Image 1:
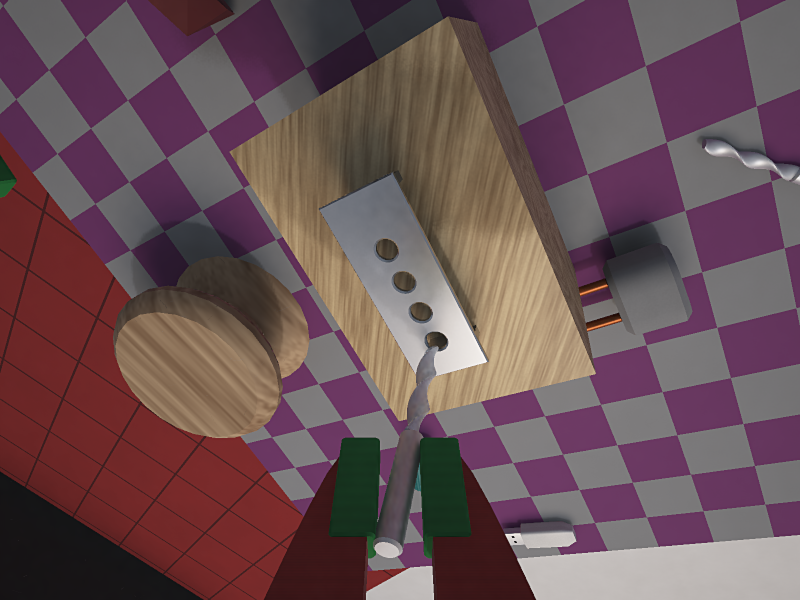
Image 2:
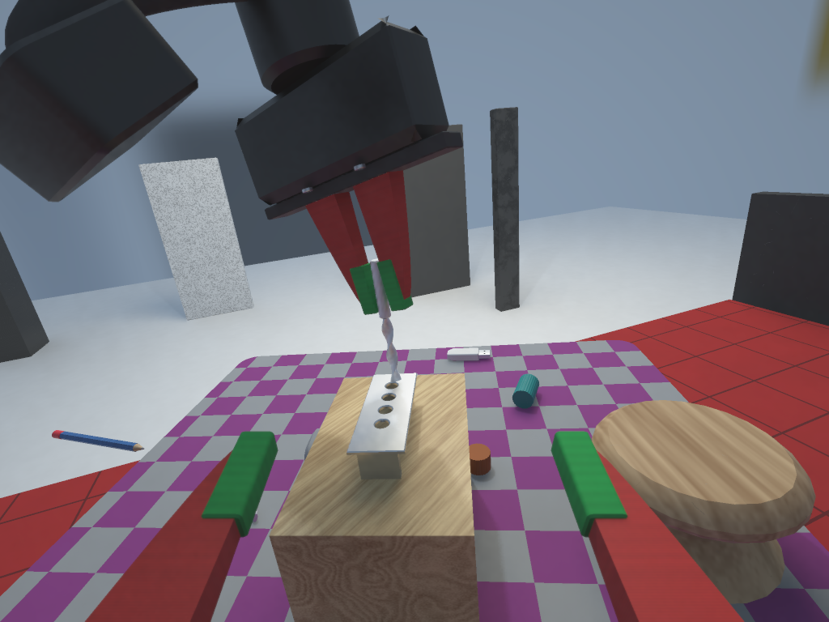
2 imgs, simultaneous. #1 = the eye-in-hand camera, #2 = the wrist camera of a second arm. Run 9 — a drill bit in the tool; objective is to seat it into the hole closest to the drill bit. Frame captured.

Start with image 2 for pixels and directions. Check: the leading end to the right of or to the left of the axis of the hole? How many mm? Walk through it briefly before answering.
Leading end at [396, 380], hole at [391, 385]
Gap along the axis ≈ 1.8 mm
Pushed straight in, it lands at [396, 383]
Its miss has a component of 4.9 px to the right
Scale that way ≈ 1.92 px/mm
Offset = 4.9 / 1.92 = 2.6 mm
=> 2.6 mm right

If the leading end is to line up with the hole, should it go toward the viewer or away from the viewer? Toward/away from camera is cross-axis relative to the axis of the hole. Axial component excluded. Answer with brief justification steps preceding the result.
Image 2: leading end at [396, 380], hole at [391, 385]
Image 1: leading end at [431, 351], hole at [436, 341]
Let g be the gap along the axis, d the offset away from image 2's camera, and s the offset to the right in image 2
s ≈ 2.6 mm
In image 2 it looks 2.2 mm out along the axis: 0.86 g + 0.5 d = 2.2
In image 1 it looks -0.6 mm across the axis (right is positive): 0.77 d - 0.63 s = -0.6
Solving: g = 1.8 mm, d = 1.3 mm
=> Toward

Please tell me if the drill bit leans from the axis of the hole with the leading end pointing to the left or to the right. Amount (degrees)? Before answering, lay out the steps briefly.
Leading end at [396, 380]
50 mm back along its center line: [380, 289]
If it were straight, that would be at [384, 289]
The difference has a component of 3.6 px to the left
At about 2.08 px/mm, that's 3.6 / 2.08 = 1.7 mm
Its tail end leans asin(1.7 / 50) = 2° that way, so its leading end points to the right
=> 2° right

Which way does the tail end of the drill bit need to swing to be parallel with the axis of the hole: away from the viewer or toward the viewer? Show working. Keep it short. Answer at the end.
Leading end at [396, 380]
50 mm back along its center line: [380, 289]
If it were straight, that would be at [384, 289]
The difference has a component of 0.8 px away from the viewer
At about 0.61 px/mm, that's 0.8 / 0.61 = 1.3 mm
Its tail end leans asin(1.3 / 50) = 1° that way, so its leading end points toward the viewer
=> Toward

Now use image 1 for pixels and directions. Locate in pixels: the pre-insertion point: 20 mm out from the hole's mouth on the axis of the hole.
[424, 382]

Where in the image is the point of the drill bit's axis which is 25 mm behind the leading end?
[418, 407]

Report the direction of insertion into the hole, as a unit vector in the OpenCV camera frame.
[0.23, -0.48, 0.85]

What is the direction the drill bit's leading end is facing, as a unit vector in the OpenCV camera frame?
[0.19, -0.48, 0.85]

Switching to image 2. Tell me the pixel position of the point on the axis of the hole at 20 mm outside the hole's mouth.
[387, 350]

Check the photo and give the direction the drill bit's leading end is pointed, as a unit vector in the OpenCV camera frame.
[0.13, 0.94, 0.33]

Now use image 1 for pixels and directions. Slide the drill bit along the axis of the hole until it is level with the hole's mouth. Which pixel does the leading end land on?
[432, 348]

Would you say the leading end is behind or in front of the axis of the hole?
Behind
